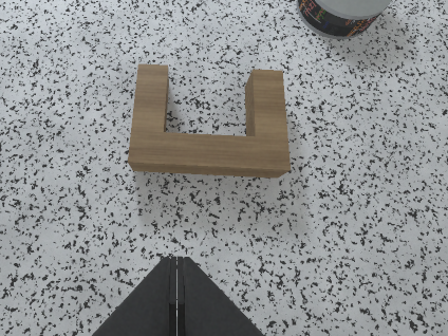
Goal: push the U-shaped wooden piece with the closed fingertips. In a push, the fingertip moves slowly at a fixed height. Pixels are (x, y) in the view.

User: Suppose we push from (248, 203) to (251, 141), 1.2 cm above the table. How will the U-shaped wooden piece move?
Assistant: It slides, and turns counterclockwise by about 20° (seen from above).
